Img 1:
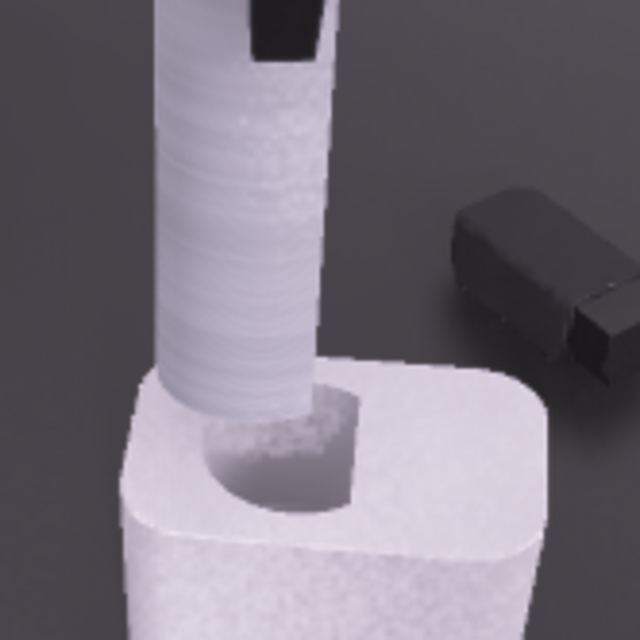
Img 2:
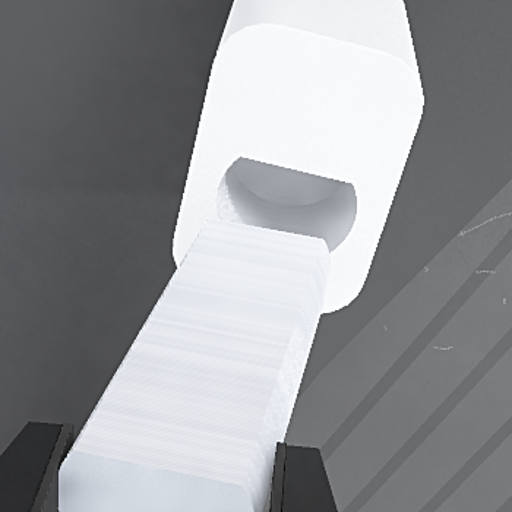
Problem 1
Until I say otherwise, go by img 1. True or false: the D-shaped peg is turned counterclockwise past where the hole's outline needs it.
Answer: True

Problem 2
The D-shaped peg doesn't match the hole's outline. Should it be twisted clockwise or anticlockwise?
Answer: clockwise

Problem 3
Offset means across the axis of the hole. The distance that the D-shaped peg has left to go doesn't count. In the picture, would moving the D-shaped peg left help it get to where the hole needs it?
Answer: No

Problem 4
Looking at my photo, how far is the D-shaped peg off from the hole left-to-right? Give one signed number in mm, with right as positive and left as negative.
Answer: -7.7 mm

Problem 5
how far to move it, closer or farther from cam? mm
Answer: closer, 3.3 mm

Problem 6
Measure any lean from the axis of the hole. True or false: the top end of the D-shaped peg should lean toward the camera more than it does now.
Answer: True

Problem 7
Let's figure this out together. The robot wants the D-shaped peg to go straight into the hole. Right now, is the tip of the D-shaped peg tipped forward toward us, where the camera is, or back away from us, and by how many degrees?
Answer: Forward toward us, 8.7 degrees.

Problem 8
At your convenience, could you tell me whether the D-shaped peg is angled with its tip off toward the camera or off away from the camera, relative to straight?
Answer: Toward
